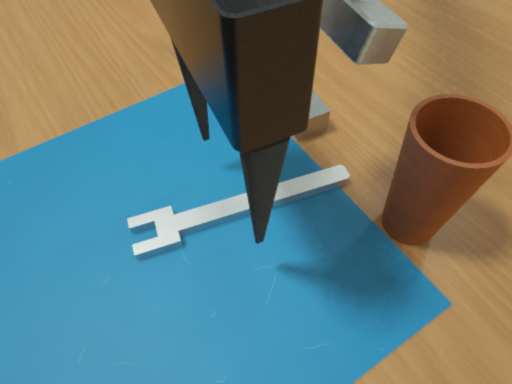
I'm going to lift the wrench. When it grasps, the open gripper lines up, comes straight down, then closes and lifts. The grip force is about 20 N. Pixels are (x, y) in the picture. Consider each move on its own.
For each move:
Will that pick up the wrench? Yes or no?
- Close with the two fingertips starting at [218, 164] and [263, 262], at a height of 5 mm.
Yes
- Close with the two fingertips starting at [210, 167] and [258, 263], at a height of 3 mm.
Yes
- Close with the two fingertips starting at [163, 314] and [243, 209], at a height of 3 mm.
No
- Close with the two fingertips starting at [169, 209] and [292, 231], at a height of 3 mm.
No
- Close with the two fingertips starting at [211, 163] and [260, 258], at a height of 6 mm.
Yes
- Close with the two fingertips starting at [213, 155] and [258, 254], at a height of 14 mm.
No
